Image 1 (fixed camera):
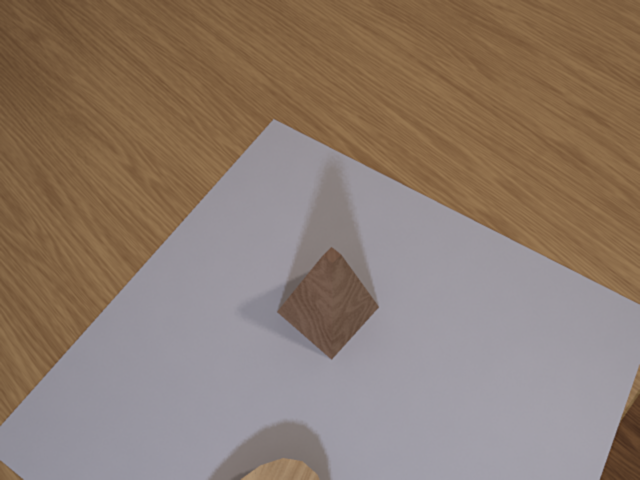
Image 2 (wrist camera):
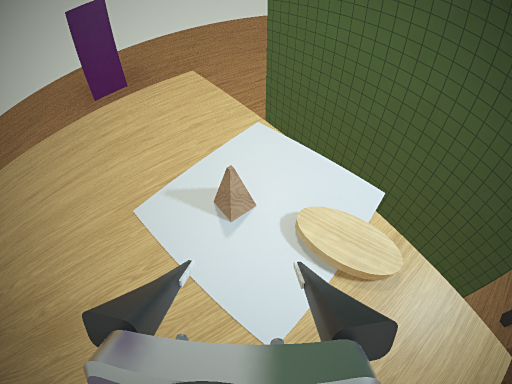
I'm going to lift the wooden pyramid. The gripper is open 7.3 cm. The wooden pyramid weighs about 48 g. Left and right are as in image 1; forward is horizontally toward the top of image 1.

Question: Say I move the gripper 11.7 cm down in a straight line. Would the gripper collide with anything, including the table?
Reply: No
